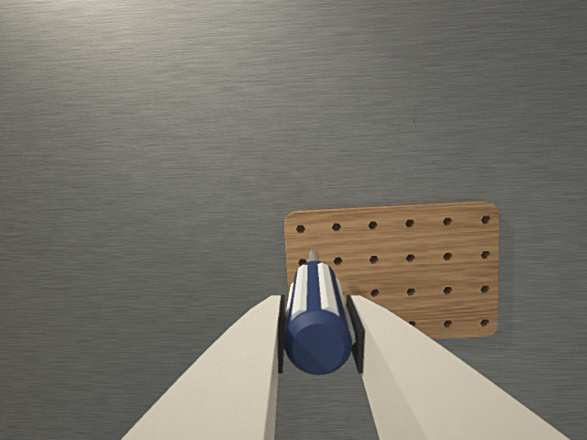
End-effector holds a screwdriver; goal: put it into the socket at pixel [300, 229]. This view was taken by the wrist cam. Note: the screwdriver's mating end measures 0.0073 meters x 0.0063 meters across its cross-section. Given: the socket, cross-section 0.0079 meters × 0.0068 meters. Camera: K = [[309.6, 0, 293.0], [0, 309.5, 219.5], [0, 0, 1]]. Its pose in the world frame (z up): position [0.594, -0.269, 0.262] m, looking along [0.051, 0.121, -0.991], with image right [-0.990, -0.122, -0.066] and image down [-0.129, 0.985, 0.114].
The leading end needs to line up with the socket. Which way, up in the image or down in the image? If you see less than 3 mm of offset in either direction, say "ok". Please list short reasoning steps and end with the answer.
Leading end at x=313, y=253, socket at x=300, y=229
Gap along the axis ≈ 19.3 mm
Pushed straight in, it lands at x=313, y=248
Its miss has a component of 19.2 px down in the image
Scale that way ≈ 1.2 px/mm
Offset = 19.2 / 1.2 = 16.0 mm
Final answer: up
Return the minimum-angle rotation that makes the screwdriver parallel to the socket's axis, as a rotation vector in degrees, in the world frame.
[1, 1, 0]
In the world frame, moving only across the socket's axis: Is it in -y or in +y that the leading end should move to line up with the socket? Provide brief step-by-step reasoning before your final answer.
Move right ≈ -10.7 mm, along [-0.99, -0.12, 0.00]
Move down in the image ≈ -15.9 mm, along [-0.12, 0.99, 0.00]
y: -10.7 × -0.12 + -15.9 × 0.99 = -14.5 mm
Final answer: -y
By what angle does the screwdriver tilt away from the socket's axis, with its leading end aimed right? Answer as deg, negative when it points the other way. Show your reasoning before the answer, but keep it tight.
Leading end at x=313, y=253
50 mm back along its center line: x=314, y=273
If it were straight, that would be at x=313, y=272
The difference has a component of 1.0 px right
At about 1.67 px/mm, that's 1.0 / 1.67 = 0.6 mm
Its rear end leans asin(0.6 / 50) = 1° that way, so its leading end points left
Final answer: -1
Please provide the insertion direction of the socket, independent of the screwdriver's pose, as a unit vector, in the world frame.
[0.00, 0.00, -1.00]
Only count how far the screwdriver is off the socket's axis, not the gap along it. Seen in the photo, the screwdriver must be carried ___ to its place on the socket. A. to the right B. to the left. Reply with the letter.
B
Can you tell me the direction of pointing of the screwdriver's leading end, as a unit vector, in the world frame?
[0.01, -0.01, -1.00]
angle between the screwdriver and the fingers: 5°
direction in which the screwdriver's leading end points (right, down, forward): [0.05, -0.13, 0.99]
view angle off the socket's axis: 9°
